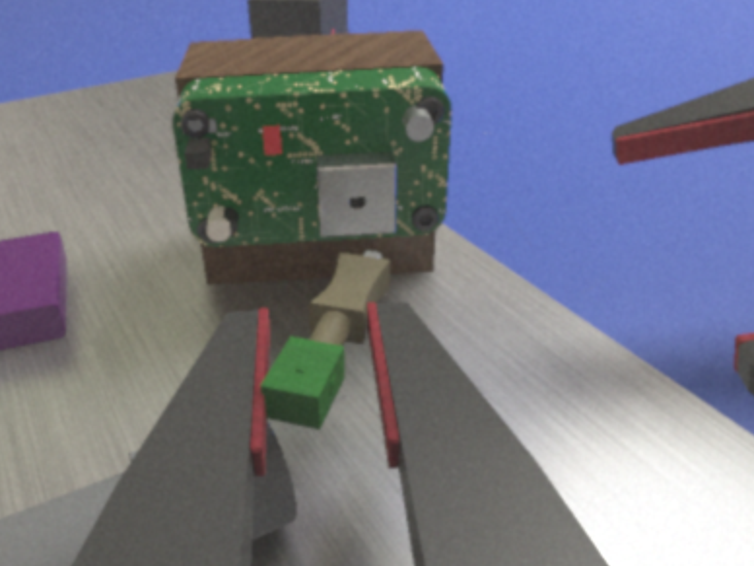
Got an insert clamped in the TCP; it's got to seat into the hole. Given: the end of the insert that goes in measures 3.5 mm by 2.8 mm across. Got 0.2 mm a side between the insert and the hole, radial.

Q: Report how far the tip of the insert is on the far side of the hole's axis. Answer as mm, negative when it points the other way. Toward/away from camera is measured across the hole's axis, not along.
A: +1.8

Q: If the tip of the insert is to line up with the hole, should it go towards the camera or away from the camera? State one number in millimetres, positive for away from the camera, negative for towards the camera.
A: -1.8

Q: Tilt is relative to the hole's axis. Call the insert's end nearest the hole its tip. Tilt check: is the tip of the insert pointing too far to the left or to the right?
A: right

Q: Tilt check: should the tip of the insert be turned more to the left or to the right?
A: left

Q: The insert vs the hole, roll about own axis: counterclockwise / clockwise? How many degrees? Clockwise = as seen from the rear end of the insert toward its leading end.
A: Can't tell exactly from this view: probably between 17 degrees clockwise and 16 degrees counterclockwise. I'd look again from closer, or from another side.

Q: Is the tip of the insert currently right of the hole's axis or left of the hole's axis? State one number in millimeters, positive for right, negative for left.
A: +1.3

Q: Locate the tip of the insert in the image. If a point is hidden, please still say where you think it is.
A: (373, 255)

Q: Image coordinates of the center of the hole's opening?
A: (357, 202)

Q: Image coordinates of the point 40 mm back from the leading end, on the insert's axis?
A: (306, 377)

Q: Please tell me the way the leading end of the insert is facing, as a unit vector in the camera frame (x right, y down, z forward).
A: [0.32, -0.51, 0.80]

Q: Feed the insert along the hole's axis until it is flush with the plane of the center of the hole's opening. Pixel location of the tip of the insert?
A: (364, 207)

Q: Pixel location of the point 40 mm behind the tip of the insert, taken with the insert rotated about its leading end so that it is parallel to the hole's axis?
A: (398, 385)

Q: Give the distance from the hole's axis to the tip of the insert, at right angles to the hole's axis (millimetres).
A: 2.2 mm
